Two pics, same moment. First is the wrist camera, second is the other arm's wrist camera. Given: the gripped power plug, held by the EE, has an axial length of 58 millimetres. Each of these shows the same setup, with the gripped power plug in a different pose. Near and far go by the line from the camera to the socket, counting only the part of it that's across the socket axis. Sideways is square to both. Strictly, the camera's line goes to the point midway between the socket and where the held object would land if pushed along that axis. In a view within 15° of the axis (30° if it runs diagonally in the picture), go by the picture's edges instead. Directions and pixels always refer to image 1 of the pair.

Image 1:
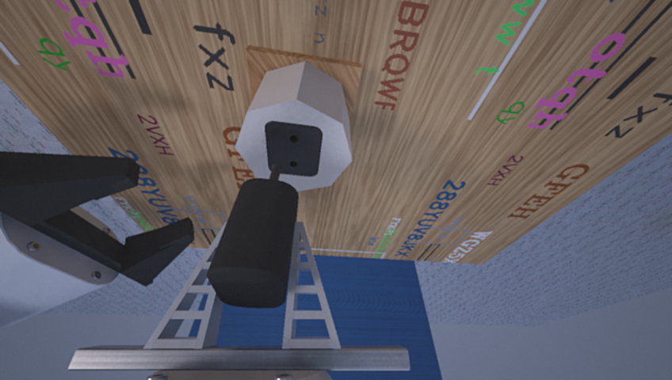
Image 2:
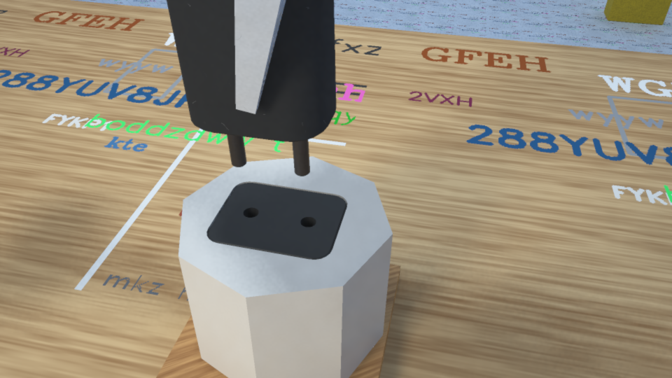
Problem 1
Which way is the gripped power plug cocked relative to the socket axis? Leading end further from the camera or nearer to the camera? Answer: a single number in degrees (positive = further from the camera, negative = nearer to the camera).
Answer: +2

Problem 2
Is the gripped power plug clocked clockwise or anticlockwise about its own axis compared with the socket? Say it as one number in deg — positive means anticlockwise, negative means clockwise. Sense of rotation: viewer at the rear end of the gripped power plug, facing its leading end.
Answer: -2

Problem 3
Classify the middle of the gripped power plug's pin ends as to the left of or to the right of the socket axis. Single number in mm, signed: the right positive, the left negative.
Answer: -5.6

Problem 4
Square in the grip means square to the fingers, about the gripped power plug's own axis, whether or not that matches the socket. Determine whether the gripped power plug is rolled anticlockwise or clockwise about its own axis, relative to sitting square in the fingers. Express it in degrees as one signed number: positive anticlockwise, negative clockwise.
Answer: -10

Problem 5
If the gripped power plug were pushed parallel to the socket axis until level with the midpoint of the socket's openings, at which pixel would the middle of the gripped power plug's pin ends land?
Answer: (283, 151)

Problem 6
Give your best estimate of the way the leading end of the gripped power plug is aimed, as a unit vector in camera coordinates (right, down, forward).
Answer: [0.00, -0.73, 0.69]

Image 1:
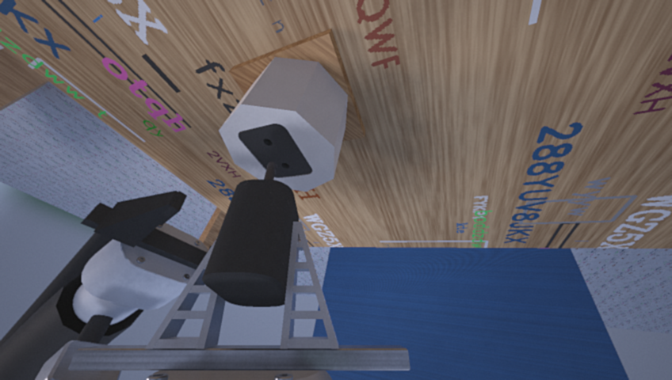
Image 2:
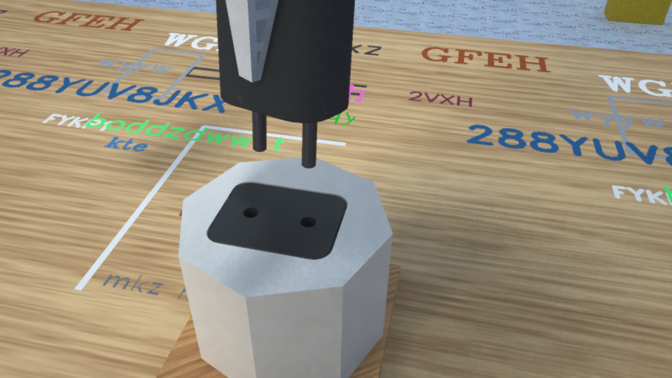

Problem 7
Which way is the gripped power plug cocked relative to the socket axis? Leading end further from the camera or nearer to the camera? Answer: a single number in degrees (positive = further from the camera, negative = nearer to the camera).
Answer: +8

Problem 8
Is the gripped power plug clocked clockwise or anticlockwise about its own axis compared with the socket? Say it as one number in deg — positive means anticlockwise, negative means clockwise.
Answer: -21

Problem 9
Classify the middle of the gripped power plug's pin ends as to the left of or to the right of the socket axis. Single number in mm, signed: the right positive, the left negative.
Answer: +4.7

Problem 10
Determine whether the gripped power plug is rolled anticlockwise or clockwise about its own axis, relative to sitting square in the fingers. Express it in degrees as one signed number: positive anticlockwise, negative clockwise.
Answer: 0

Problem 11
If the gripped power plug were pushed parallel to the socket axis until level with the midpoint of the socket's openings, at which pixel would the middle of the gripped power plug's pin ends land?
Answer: (286, 153)

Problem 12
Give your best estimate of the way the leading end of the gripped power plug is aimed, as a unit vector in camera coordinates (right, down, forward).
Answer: [0.00, -0.76, 0.65]

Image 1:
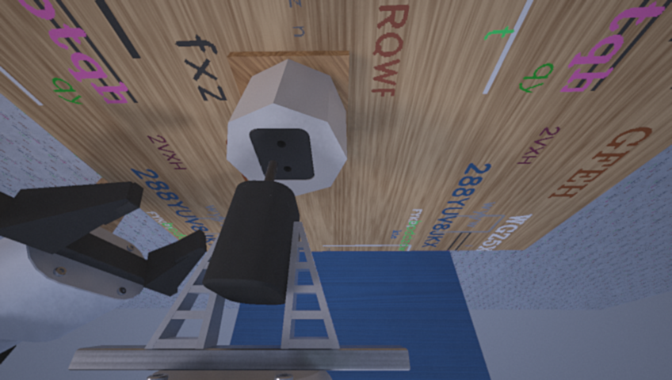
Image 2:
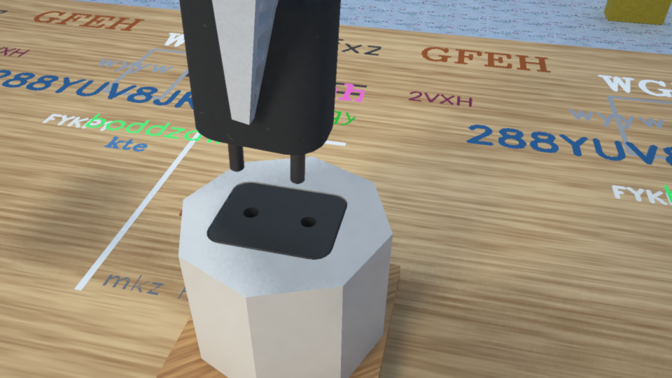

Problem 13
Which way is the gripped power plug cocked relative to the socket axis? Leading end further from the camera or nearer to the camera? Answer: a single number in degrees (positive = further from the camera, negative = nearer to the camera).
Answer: -3

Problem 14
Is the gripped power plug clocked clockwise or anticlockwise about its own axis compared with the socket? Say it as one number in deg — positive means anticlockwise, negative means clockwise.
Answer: -1

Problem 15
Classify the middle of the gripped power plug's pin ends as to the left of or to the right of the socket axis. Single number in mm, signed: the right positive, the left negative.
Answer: -1.3

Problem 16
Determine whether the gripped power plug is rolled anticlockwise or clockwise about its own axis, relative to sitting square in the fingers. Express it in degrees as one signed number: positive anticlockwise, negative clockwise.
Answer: 0

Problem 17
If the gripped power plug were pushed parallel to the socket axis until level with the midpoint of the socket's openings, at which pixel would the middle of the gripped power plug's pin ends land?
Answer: (283, 153)

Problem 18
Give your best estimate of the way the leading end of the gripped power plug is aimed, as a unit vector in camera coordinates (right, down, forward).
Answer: [0.03, -0.80, 0.59]

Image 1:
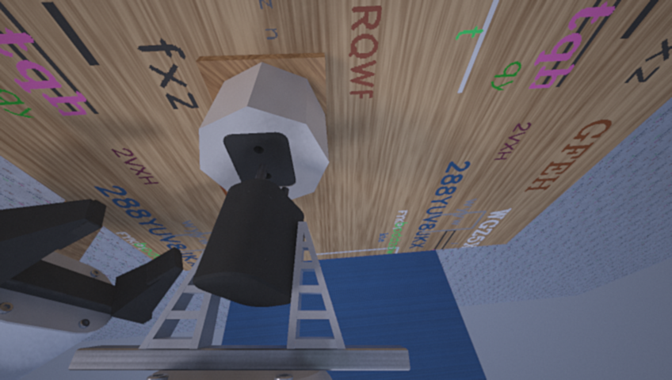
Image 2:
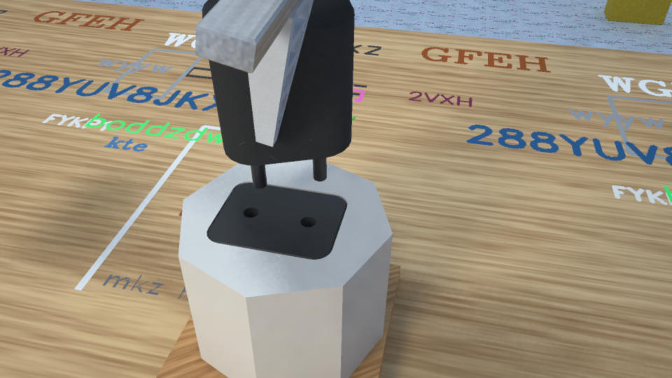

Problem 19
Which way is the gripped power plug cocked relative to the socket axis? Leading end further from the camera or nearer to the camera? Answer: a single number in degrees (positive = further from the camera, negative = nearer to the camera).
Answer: -2

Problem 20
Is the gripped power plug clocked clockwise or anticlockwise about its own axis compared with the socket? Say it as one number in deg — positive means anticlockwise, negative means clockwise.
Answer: +24

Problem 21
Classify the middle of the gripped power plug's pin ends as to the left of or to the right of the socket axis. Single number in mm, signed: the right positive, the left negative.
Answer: +7.2

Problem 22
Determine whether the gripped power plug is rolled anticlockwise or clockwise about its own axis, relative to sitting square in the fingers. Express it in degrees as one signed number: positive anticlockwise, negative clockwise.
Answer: +24

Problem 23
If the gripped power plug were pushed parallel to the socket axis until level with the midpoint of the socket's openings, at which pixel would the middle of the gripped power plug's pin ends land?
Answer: (276, 165)

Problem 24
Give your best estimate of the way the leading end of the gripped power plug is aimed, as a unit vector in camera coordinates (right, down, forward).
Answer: [0.00, -0.76, 0.65]

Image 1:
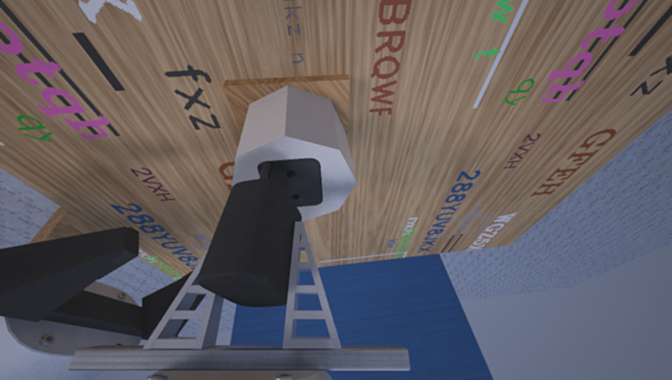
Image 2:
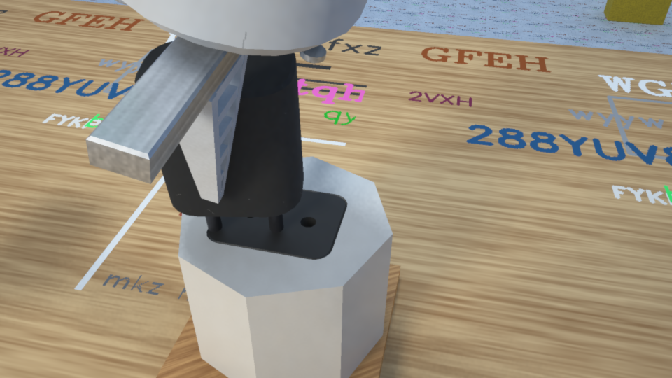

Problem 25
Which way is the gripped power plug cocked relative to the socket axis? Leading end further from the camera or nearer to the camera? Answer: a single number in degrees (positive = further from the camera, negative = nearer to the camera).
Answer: -2

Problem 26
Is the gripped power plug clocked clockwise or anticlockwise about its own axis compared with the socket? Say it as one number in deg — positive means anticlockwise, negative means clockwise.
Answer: +12

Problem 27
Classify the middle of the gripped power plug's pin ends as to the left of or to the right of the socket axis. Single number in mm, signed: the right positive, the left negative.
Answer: -9.4

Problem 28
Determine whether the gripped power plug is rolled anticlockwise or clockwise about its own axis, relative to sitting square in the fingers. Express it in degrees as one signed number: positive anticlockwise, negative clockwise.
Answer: +12

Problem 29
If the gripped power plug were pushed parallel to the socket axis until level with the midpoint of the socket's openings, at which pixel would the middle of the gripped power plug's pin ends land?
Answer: (275, 177)

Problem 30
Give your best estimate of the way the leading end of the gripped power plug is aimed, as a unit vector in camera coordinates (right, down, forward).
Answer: [0.00, -0.76, 0.65]
